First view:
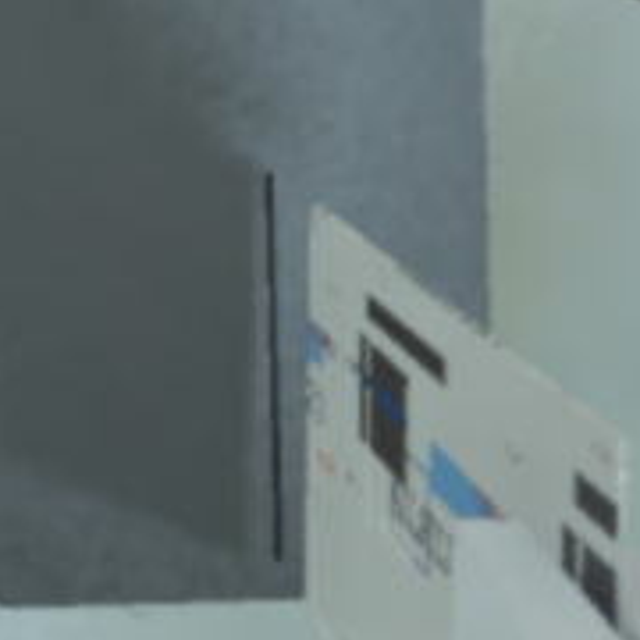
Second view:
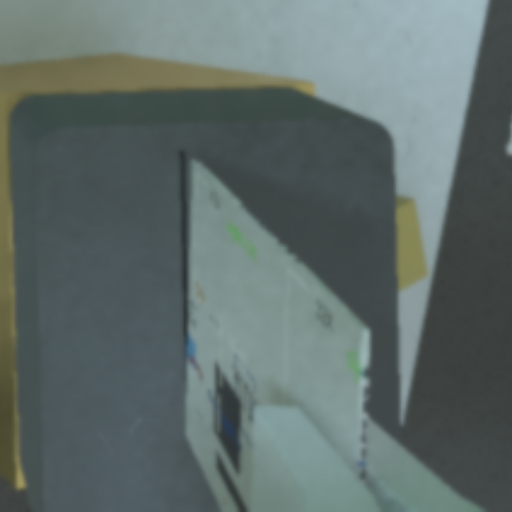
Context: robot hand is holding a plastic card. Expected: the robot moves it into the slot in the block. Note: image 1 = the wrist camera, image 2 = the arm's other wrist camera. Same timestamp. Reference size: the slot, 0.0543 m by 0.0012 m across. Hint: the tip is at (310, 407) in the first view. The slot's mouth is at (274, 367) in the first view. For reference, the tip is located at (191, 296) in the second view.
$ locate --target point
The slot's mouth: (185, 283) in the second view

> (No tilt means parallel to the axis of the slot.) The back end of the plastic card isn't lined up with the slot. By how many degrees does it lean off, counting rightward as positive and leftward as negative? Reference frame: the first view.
+3°
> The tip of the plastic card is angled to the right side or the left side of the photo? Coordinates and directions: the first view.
It is angled to the left side.
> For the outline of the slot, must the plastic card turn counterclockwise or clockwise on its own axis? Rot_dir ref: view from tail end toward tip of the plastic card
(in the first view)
Counterclockwise
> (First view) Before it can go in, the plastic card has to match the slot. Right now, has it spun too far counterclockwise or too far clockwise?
clockwise
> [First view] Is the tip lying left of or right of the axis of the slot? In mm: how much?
2.2 mm right
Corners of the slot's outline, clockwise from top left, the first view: (264, 181), (273, 180), (283, 553), (274, 553)
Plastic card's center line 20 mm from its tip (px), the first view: (359, 465)
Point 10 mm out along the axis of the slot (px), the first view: (290, 393)
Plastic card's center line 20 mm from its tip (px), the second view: (217, 337)
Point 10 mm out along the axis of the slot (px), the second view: (199, 299)
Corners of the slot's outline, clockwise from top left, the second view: (179, 156), (185, 156), (192, 409), (186, 409)
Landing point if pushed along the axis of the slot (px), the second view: (174, 277)
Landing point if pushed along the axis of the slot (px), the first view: (289, 375)
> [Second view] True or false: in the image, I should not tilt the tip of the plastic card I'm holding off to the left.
False
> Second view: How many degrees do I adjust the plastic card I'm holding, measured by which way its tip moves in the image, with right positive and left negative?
-3°
